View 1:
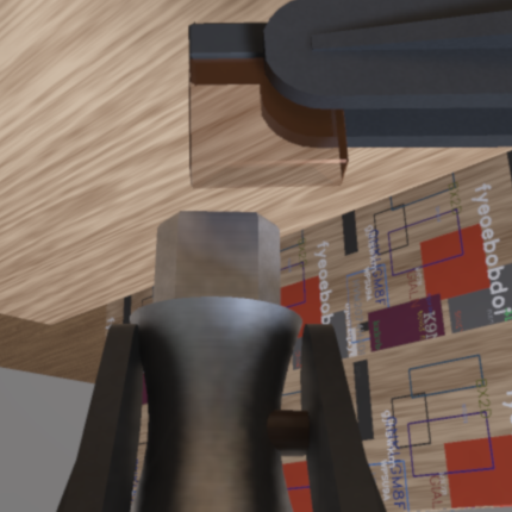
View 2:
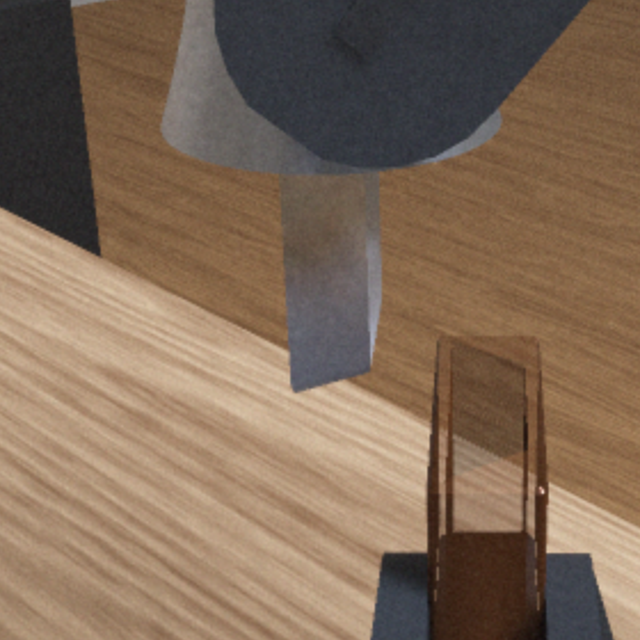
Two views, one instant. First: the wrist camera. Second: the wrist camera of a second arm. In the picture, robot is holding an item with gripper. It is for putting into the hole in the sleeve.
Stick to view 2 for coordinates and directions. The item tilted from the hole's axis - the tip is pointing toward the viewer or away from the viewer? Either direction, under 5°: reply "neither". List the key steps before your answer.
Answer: If it were straight, the item would be seen about 63° from end-on
It's seen about 66° from end-on
Its back end leans 66 - 63 = 3° away from the viewer, so its tip points toward the viewer
Answer: neither
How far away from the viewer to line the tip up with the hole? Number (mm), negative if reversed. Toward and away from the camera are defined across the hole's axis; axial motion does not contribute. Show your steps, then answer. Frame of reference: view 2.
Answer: View 2: tip at (342, 338), hole at (487, 404)
View 1: tip at (218, 217), hole at (267, 176)
Let g be the gap along the axis, d the offset away from view 2's camera, and s the offset to the right in view 2
s ≈ -12.5 mm
In view 2 it looks 5.8 mm out along the axis: 0.87 g + 0.49 d + 0.03 s = 5.8
In view 1 it looks -9.6 mm across the axis (right is positive): -1.0 d + 0.02 s = -9.6
Solving: g = 1.8 mm, d = 9.4 mm
Answer: -9.4
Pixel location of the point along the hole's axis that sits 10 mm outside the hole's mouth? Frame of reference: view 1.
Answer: (270, 229)
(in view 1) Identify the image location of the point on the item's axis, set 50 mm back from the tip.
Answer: (212, 502)
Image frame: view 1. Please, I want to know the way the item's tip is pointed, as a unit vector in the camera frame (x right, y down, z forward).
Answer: [0.01, -0.91, 0.40]
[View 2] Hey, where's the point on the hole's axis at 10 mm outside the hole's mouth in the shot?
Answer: (488, 296)
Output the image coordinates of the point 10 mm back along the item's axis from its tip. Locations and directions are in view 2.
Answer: (337, 232)
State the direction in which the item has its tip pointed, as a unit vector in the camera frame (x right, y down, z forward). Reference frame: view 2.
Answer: [-0.01, 0.90, 0.43]
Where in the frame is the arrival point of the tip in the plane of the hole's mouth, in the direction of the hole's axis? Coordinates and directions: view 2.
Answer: (343, 356)
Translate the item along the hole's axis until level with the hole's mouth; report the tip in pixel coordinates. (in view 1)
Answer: (218, 209)
